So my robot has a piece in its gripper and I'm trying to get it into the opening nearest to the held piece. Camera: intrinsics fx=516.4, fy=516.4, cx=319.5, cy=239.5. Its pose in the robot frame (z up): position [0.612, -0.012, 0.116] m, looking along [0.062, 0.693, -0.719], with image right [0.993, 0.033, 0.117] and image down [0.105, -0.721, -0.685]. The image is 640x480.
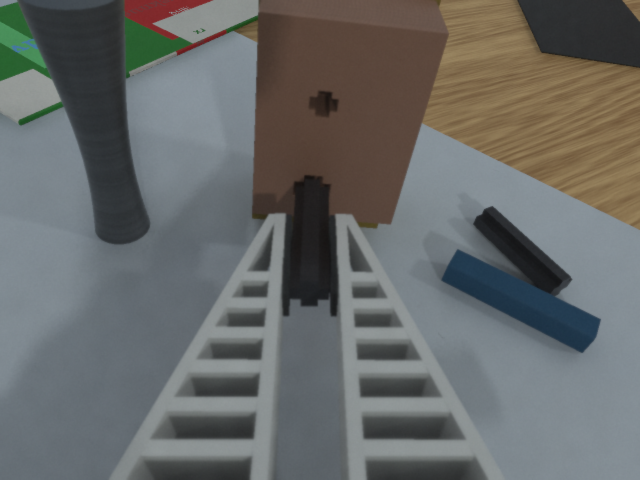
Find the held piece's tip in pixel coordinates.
(312, 192)
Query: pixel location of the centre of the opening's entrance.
(311, 190)
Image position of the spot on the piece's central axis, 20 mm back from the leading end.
(310, 248)
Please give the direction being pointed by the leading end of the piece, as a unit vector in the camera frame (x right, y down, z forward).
[0.01, -0.70, 0.71]
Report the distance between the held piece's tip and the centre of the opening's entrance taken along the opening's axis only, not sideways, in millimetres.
2
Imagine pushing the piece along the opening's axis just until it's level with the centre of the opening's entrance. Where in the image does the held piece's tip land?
(312, 186)
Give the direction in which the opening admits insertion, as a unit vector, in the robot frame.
[-0.04, 1.00, 0.00]
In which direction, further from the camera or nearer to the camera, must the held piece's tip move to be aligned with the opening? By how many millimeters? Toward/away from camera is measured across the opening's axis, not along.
1 mm further
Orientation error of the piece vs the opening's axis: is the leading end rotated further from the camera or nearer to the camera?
Further
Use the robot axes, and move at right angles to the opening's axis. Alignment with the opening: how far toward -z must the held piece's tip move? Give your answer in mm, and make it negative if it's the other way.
1
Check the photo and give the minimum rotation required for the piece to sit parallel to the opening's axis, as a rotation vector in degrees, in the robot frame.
[2, 0, 1]
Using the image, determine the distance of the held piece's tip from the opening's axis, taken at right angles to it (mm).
1
